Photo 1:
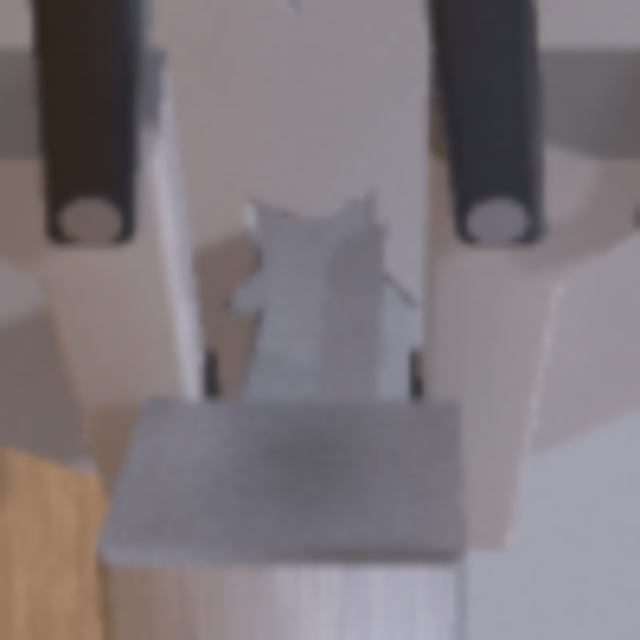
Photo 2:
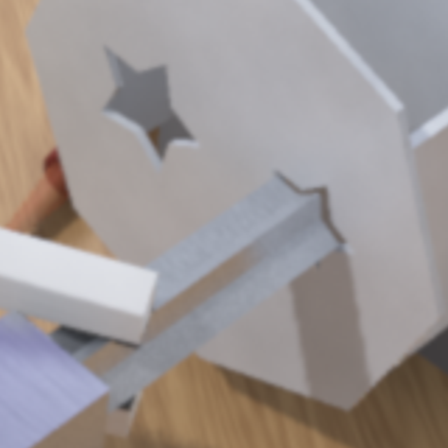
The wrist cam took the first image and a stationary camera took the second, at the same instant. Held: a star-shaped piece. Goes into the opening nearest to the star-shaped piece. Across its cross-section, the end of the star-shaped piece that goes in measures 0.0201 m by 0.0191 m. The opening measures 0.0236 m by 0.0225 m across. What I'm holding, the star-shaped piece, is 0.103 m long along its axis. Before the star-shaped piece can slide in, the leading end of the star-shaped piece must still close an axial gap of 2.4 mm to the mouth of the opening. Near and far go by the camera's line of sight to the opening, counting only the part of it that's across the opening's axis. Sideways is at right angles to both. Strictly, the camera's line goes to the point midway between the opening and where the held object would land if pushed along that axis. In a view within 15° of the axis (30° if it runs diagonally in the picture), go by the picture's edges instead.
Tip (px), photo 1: (336, 288)
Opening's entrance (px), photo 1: (315, 280)
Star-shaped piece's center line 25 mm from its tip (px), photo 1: (327, 358)
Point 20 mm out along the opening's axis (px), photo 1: (308, 332)
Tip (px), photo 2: (302, 217)
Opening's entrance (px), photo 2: (306, 220)
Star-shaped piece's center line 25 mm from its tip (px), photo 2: (221, 274)
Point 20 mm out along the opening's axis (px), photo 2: (243, 264)
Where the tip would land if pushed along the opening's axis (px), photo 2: (309, 212)
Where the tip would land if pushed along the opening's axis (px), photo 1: (336, 282)
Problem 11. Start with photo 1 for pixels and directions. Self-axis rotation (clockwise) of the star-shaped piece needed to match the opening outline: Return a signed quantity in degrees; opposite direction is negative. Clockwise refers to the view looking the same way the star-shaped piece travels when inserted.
-3.2
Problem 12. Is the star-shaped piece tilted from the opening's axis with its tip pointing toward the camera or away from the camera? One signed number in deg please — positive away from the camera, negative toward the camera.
-0.4
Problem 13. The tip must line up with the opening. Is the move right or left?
Left
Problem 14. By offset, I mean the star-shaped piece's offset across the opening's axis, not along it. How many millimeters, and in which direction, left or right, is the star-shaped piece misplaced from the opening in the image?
2.7 mm, right
